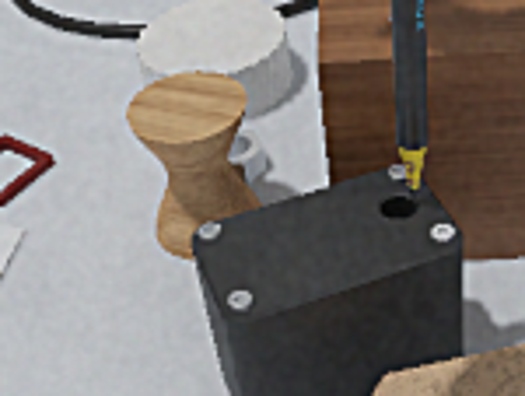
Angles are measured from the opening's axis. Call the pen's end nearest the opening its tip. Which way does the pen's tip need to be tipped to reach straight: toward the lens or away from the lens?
Away from the lens, by 4°.
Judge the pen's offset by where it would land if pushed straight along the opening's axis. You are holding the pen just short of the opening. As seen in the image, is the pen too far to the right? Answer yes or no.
Yes
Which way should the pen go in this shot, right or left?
It should go left.
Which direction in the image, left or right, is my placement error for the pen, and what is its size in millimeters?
Right, 4.1 mm
